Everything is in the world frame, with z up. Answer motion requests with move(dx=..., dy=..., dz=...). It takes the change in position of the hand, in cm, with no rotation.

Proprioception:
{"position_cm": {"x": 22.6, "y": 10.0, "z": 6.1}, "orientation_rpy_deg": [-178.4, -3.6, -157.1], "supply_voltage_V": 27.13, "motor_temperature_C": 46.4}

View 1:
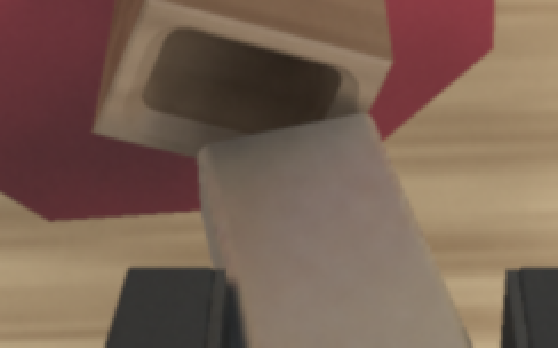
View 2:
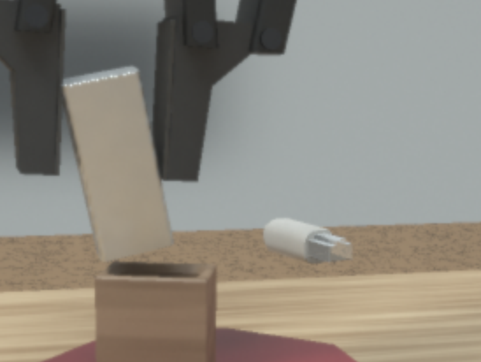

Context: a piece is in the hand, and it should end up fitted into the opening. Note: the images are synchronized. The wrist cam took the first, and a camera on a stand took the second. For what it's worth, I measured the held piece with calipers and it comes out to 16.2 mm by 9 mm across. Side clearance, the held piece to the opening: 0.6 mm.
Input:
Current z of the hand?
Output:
6.1 cm
